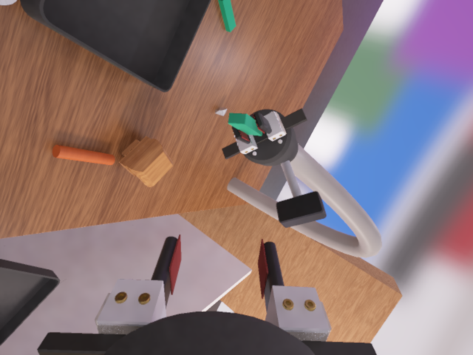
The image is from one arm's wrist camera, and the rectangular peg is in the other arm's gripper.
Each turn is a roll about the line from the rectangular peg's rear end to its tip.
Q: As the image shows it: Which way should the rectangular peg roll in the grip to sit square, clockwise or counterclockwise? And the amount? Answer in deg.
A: 31° counterclockwise

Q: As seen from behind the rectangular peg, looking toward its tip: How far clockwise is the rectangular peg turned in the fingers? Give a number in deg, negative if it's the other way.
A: -31

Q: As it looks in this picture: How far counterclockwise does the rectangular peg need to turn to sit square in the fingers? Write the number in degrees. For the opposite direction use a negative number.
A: 31
